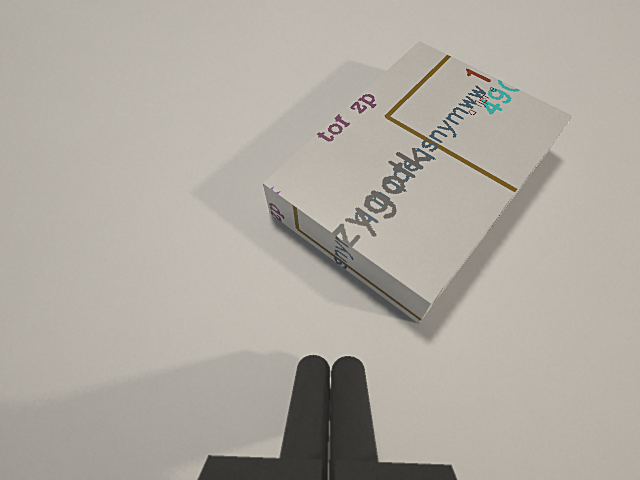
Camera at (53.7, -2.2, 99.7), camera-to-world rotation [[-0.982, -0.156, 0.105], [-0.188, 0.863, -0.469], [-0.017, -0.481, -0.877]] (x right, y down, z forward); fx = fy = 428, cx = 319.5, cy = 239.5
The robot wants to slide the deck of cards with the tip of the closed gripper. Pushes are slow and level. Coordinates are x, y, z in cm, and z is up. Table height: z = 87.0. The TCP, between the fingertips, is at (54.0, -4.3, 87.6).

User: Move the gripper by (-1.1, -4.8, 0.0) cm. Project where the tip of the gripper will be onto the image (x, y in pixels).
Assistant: (390, 238)

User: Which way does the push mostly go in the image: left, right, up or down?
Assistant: up

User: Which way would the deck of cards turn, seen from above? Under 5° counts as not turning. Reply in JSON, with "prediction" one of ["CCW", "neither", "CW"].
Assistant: {"prediction": "neither"}
